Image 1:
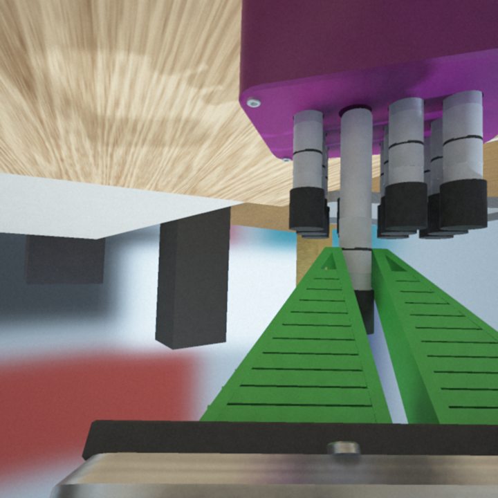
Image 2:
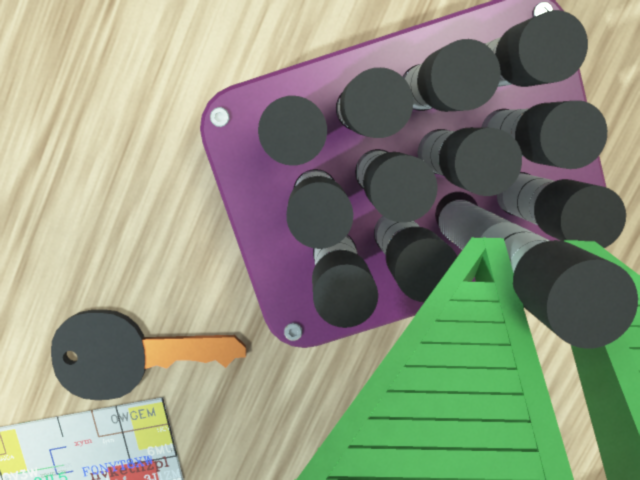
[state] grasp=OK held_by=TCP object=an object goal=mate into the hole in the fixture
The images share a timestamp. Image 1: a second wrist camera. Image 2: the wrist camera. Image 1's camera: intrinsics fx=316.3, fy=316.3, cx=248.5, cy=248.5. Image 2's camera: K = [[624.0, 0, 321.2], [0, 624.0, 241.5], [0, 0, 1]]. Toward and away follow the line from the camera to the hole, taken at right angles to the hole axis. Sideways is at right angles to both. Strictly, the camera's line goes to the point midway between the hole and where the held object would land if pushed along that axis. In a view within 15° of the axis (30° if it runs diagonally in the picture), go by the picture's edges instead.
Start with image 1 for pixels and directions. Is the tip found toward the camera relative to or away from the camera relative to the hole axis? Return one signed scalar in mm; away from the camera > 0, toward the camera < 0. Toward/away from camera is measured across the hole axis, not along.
-1

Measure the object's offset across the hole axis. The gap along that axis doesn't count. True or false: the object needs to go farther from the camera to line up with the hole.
True

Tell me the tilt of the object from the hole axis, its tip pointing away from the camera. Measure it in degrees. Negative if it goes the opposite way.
0

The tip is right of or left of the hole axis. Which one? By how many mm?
0 mm
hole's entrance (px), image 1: (354, 112)
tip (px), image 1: (356, 115)
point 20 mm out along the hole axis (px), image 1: (354, 177)
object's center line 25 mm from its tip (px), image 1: (355, 197)
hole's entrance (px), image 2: (457, 213)
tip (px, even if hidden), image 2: (458, 220)
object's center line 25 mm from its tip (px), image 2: (492, 241)
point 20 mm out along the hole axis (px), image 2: (483, 228)
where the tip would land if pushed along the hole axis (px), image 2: (456, 218)
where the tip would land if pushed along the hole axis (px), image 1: (356, 110)
